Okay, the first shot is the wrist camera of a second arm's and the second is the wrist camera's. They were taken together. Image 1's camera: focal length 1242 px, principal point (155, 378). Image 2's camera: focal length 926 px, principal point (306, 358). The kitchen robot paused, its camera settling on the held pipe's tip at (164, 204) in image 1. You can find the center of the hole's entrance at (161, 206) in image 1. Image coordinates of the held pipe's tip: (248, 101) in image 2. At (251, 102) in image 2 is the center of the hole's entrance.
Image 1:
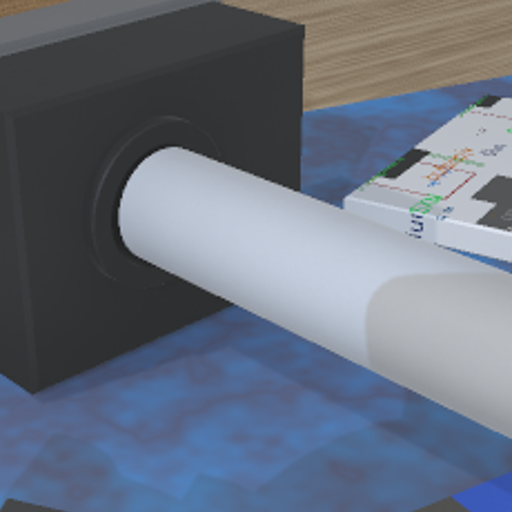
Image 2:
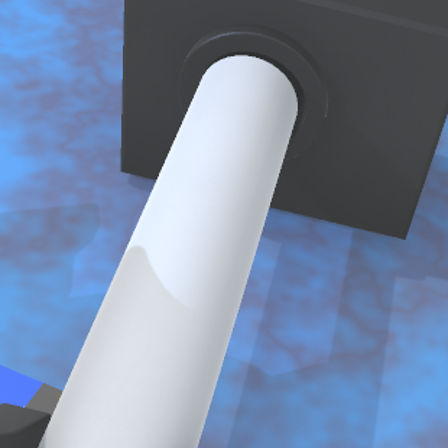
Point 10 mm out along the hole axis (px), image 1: (193, 220)
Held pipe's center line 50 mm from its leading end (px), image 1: (339, 280)
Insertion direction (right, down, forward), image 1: [-0.64, -0.38, 0.66]
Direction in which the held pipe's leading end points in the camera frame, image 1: [-0.64, -0.37, 0.67]
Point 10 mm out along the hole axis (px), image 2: (242, 125)
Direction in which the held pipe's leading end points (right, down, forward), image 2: [0.16, -0.73, 0.67]
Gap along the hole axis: 2 mm
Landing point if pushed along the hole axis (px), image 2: (249, 98)
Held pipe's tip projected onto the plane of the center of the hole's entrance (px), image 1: (159, 202)
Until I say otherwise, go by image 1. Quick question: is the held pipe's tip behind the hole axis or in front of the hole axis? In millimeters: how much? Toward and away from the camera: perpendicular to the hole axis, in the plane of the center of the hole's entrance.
In front, 1 mm
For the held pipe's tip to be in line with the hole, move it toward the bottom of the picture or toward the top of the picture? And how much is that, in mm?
Down, 1 mm
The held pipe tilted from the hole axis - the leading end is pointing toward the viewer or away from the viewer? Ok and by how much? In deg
0 deg
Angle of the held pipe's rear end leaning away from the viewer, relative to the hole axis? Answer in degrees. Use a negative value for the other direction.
0
